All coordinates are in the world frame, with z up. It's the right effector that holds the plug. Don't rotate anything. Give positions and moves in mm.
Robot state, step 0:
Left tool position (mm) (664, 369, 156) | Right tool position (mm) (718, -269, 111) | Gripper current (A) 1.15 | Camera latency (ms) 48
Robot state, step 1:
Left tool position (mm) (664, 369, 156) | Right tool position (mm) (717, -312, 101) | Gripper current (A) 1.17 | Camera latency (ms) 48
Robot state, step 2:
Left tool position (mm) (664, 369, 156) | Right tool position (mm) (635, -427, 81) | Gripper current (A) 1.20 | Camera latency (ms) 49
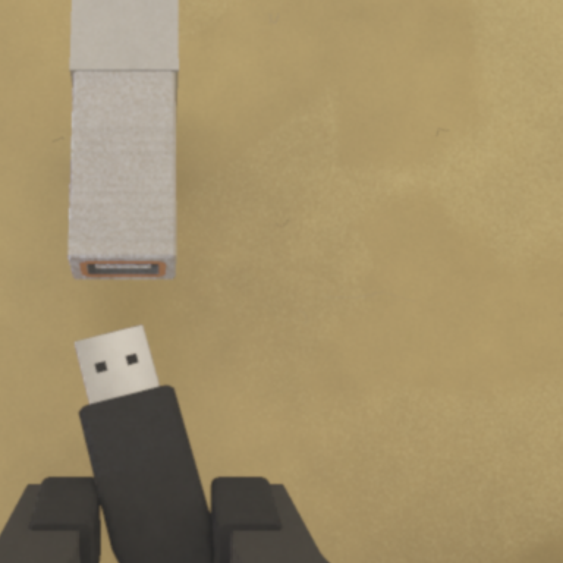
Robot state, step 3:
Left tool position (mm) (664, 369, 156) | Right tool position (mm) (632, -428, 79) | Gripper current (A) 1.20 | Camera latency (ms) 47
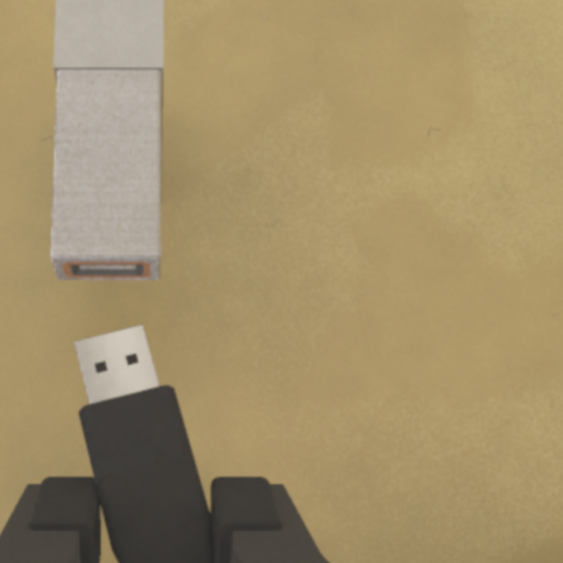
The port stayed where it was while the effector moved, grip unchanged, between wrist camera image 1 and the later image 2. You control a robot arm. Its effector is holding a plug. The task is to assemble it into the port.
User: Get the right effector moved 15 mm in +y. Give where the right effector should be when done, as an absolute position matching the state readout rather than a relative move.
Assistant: (632, -413, 79)
